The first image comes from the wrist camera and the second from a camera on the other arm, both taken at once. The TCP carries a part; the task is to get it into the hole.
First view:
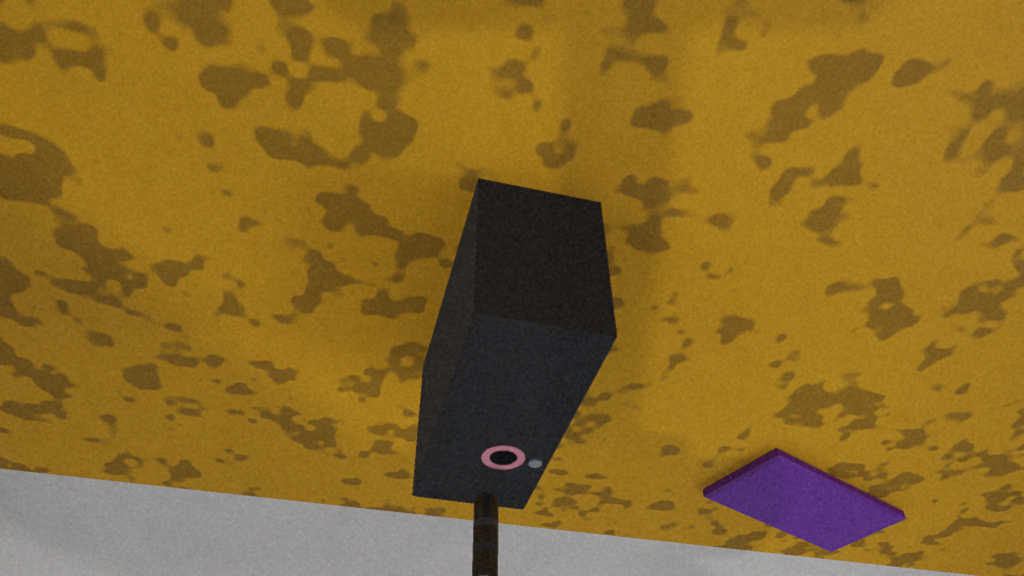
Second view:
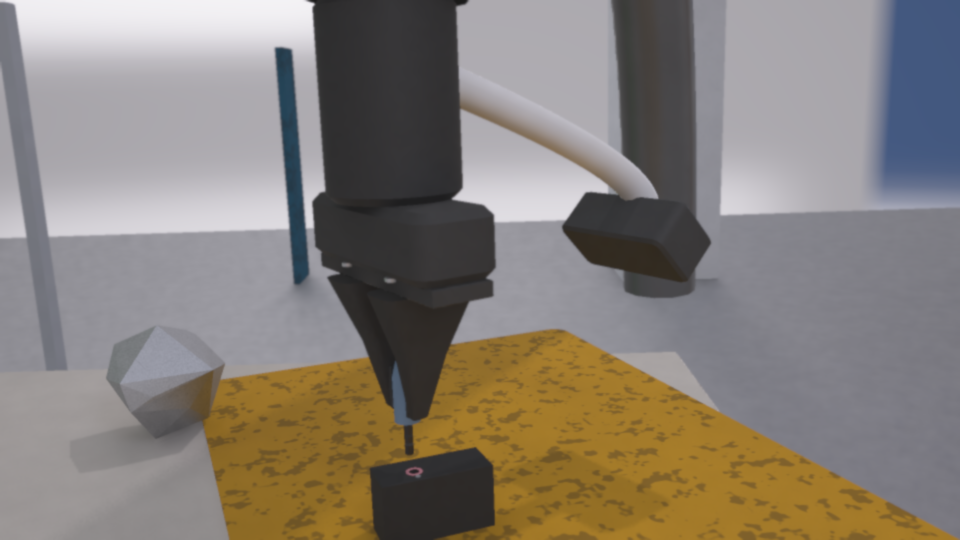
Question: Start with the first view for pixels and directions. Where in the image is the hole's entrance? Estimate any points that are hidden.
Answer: (503, 457)
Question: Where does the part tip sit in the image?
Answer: (486, 496)
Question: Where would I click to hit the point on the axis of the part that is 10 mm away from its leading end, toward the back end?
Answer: (485, 563)
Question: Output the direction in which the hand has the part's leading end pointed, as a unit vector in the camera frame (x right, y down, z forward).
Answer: [-0.01, -0.73, 0.69]
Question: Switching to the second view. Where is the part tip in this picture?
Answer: (409, 454)
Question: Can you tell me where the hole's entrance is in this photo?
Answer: (414, 471)
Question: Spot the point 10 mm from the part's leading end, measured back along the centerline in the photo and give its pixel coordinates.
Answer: (408, 429)
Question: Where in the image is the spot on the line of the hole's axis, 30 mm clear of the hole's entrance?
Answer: (410, 397)
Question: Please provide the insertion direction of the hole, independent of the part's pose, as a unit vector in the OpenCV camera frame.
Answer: [0.03, 0.98, 0.21]
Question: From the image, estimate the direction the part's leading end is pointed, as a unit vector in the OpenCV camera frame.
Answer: [0.03, 0.98, 0.21]
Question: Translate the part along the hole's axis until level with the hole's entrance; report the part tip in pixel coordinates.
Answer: (410, 469)
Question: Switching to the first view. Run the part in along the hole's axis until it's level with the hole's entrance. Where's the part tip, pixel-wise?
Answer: (486, 458)
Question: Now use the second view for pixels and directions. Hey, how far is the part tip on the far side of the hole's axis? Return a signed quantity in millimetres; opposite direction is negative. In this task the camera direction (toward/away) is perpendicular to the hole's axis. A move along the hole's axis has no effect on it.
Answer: 2
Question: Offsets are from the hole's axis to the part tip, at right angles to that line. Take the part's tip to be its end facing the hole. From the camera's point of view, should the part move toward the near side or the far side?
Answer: Toward the near side.
